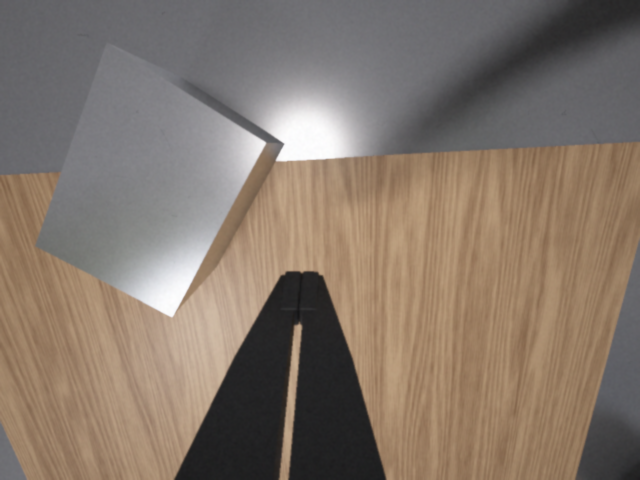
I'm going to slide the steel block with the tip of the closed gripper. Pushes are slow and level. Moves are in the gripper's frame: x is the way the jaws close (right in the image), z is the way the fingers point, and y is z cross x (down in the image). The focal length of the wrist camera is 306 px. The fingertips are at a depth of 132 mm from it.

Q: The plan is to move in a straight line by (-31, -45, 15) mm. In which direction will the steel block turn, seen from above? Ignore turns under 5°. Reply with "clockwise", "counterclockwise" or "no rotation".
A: counterclockwise

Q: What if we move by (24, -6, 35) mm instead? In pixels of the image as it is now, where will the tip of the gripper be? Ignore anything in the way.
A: (353, 224)

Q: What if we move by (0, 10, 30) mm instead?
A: (307, 254)

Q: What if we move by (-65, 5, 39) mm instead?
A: (188, 236)

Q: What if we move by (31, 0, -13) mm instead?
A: (379, 302)

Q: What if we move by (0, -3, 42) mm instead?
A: (307, 221)

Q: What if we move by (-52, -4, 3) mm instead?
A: (184, 266)

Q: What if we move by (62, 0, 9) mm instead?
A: (440, 265)
